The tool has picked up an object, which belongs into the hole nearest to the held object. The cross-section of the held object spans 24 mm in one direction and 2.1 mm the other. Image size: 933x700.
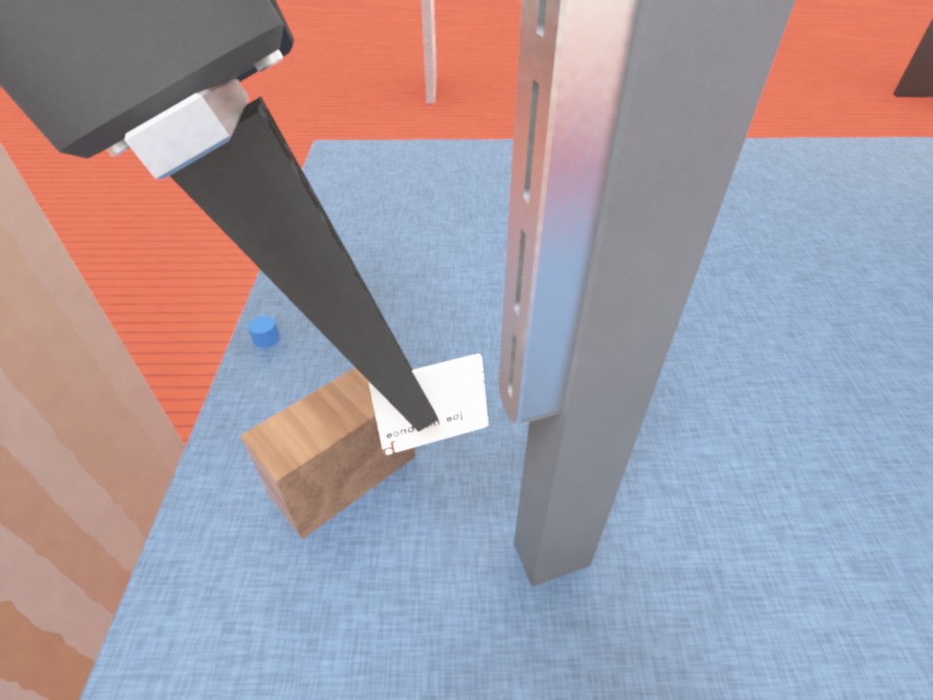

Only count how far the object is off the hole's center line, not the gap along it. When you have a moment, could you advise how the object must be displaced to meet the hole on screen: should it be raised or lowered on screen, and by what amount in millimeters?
Raised, 5 mm

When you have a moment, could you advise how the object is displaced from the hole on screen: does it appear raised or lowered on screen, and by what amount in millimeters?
Lowered, 5 mm

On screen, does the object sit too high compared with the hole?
No

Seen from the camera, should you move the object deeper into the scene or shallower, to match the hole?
Shallower

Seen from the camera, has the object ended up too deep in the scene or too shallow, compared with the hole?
Too deep

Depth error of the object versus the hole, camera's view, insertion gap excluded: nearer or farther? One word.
farther
